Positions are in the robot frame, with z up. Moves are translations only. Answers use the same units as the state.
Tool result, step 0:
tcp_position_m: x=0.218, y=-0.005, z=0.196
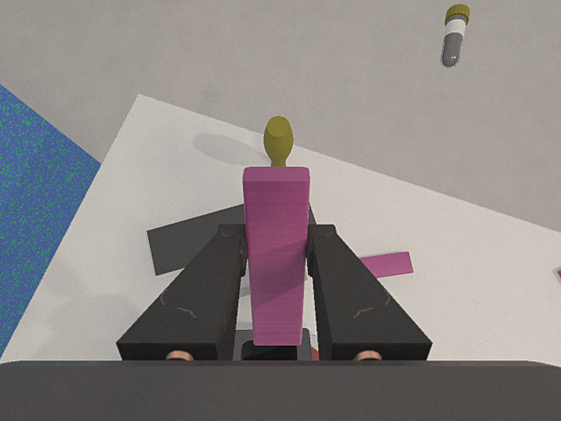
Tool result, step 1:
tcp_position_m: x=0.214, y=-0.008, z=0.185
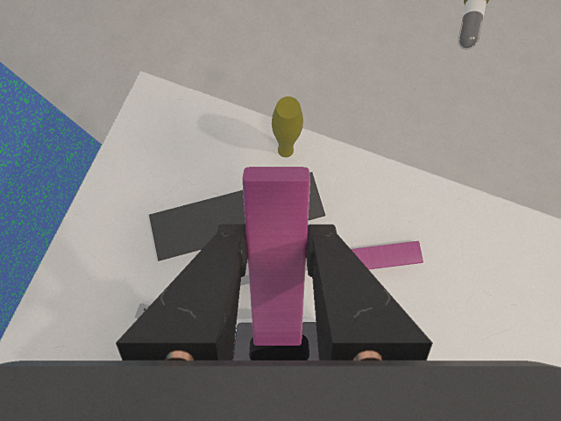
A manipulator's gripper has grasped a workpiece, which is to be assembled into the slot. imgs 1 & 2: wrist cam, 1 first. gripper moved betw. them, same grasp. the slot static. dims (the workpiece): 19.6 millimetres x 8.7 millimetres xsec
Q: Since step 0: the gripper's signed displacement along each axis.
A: x=-0.004, y=-0.003, z=-0.011
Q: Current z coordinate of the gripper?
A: 0.185 m
